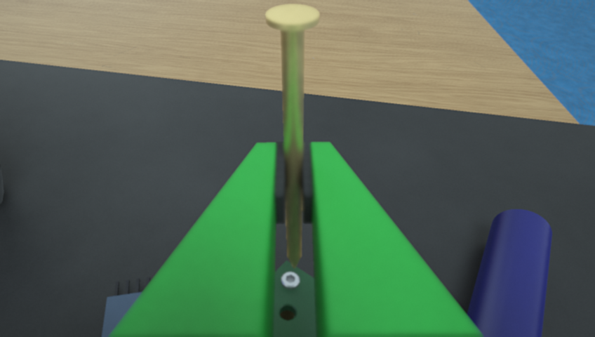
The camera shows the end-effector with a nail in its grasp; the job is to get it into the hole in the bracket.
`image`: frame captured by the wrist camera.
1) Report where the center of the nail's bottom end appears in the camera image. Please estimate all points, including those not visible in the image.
[294, 267]
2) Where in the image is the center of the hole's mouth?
[287, 312]
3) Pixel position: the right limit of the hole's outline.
[295, 313]
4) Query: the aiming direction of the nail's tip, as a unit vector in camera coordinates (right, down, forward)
[0.01, 0.75, 0.67]
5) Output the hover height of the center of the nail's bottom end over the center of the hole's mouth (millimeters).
10.3
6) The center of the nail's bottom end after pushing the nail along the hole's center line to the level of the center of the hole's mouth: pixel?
[291, 289]
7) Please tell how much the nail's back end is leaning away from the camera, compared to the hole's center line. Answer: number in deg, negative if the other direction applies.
-2.2
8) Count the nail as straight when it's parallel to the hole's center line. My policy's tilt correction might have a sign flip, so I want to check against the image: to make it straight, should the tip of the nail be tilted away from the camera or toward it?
The tip should be tilted toward the camera.
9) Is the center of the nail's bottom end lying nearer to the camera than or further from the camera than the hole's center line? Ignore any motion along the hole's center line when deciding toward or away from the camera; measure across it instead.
Further
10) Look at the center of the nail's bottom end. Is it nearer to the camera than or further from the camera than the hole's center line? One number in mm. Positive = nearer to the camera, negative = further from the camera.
-7.0
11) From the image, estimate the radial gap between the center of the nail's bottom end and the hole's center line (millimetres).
7.0
